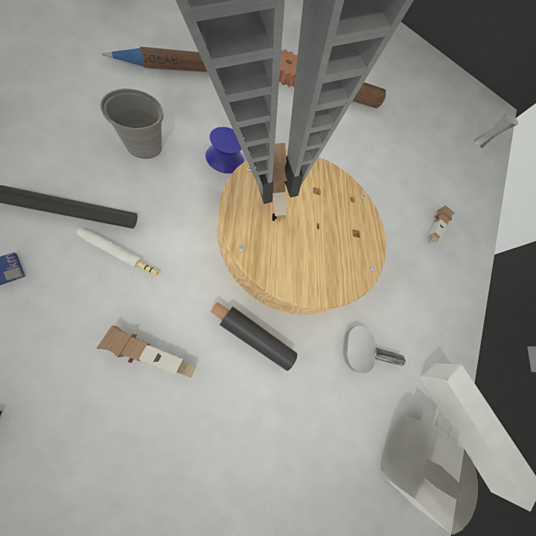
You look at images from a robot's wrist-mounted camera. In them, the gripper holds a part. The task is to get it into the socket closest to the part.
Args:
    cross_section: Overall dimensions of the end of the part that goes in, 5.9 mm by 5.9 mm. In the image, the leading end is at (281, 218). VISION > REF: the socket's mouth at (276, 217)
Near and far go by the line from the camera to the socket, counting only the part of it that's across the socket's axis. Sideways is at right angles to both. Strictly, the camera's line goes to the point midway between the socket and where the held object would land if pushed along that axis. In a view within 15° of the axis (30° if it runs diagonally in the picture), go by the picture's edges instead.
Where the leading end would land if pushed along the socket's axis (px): (280, 219)
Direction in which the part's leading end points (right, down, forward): [0.11, 0.41, 0.91]
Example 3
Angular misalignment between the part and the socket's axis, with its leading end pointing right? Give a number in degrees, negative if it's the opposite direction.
21
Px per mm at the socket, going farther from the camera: 1.2
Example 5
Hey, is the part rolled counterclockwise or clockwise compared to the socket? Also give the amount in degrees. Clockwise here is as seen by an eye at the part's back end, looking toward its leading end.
Unclear from this view: somewhere between 24° clockwise and 9° counterclockwise. I'd look again from closer, or from another side.
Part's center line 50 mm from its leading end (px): (275, 154)
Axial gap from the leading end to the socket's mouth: 2 mm
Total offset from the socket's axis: 3 mm
